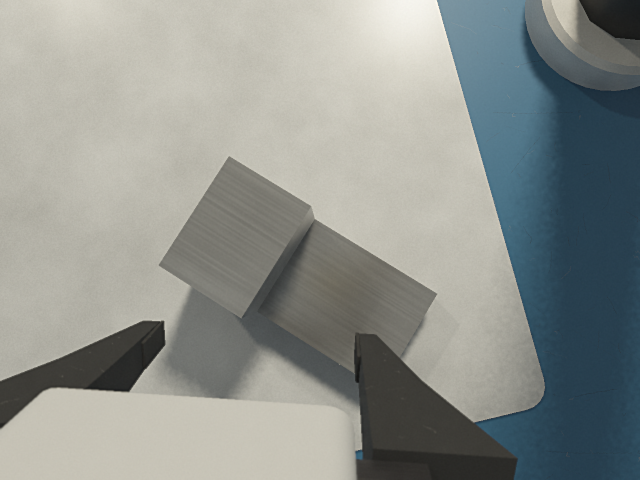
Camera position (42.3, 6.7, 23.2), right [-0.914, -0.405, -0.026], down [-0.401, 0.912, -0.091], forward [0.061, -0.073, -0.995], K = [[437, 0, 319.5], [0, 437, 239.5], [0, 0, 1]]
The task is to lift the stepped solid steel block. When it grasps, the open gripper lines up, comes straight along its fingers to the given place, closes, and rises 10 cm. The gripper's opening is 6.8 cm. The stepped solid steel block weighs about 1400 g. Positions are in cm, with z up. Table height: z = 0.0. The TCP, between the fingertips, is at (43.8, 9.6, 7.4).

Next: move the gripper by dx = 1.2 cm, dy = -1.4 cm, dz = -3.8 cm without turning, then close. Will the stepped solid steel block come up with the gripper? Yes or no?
No

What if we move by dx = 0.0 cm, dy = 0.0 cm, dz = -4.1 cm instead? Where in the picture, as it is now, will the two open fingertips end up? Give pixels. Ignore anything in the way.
(199, 321) and (349, 330)

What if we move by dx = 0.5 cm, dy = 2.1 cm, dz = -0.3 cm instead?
(130, 380) and (317, 392)
